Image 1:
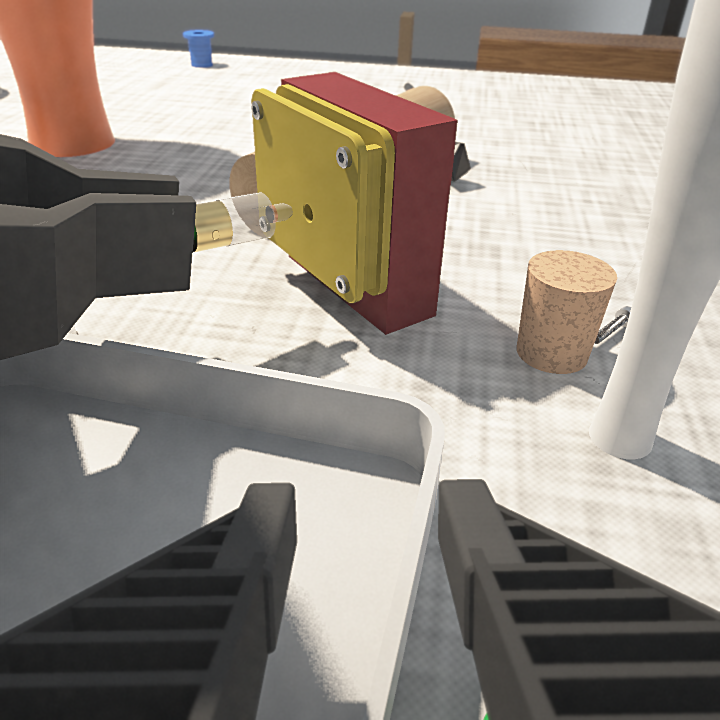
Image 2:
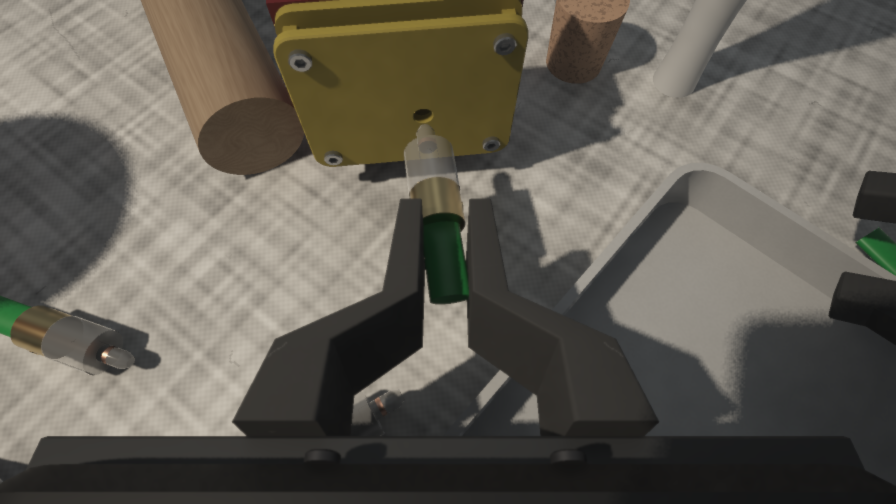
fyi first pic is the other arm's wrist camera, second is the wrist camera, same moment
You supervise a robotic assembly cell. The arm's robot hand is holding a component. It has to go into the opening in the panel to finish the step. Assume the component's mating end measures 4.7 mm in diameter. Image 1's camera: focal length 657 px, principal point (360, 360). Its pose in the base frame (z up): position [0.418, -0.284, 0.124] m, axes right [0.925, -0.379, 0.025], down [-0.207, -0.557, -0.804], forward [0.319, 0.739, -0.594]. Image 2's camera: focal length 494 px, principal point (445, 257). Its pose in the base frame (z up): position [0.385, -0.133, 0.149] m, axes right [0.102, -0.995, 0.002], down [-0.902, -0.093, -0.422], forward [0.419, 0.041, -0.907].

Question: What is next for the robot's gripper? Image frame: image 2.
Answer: Tilt the component's rear end 4° further from the camera, pivoting on its tip. Shift the component 2.0 mm further from the camera. Then slide it straight in.
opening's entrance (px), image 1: (307, 213)
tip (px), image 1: (290, 210)
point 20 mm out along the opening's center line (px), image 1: (243, 229)
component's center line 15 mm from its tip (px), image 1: (241, 219)
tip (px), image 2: (424, 127)
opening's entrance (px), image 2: (423, 116)
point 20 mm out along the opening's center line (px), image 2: (430, 179)
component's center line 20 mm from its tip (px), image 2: (434, 191)
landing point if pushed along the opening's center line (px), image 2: (422, 110)
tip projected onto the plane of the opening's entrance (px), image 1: (307, 206)

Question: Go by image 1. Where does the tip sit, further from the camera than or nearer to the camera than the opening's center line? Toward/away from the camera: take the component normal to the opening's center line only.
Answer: nearer

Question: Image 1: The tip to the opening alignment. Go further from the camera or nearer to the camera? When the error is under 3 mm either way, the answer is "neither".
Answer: neither
